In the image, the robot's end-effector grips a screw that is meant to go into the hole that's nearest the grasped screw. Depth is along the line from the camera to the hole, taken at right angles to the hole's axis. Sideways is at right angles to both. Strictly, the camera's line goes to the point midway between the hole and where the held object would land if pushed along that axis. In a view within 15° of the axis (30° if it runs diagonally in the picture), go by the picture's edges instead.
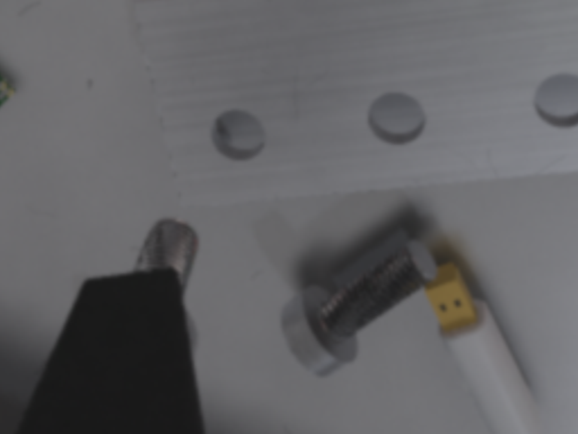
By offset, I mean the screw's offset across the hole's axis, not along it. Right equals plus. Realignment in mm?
3.5 mm
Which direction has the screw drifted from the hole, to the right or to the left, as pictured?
It has drifted to the left.
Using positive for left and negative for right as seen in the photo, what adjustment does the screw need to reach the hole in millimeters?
-3.5 mm
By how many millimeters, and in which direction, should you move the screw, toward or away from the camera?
10.7 mm toward the camera
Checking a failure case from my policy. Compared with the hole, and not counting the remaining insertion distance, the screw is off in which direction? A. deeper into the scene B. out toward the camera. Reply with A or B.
A
